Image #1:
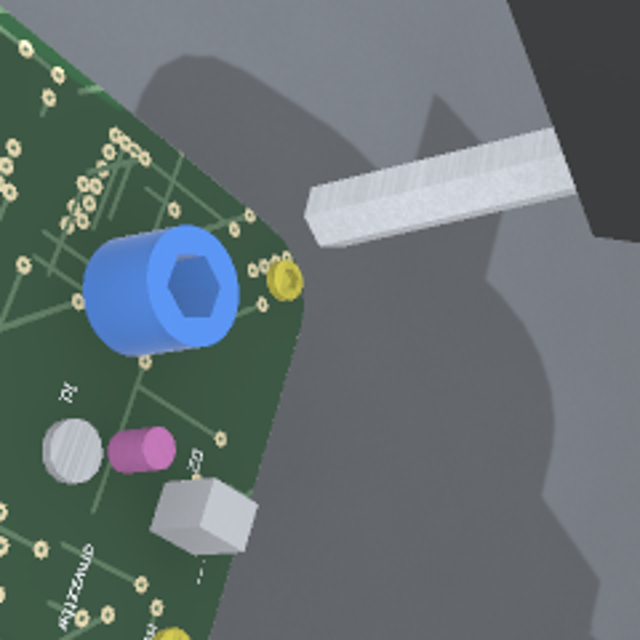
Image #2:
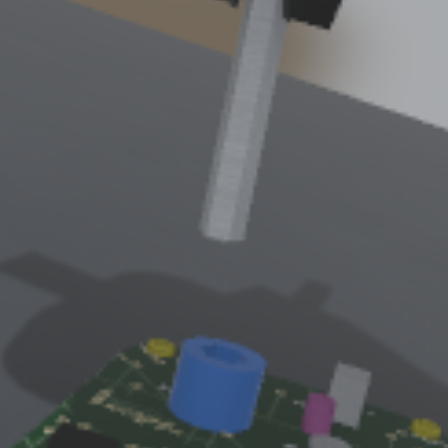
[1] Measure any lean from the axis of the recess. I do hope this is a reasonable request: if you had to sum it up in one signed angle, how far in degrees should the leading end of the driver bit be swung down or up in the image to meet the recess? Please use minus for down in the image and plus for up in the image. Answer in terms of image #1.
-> +2°
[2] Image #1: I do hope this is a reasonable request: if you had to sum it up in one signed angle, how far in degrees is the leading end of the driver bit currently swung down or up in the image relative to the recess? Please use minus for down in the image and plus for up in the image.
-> -2°
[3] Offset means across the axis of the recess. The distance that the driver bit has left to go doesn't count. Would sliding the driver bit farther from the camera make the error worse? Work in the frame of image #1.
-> Yes
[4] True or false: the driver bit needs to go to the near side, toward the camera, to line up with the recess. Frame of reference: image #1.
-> True
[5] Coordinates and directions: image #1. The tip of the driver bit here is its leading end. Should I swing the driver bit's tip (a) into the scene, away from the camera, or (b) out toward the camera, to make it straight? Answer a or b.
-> a
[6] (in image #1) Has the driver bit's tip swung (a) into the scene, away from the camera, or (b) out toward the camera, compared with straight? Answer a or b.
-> b
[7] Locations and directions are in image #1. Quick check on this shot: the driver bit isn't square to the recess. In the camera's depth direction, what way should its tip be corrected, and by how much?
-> Away from the camera, 2°
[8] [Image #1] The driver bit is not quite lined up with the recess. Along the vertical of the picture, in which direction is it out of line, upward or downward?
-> Upward
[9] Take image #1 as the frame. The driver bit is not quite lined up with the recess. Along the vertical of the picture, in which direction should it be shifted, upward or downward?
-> Downward
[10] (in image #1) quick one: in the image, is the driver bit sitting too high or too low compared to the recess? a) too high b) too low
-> a
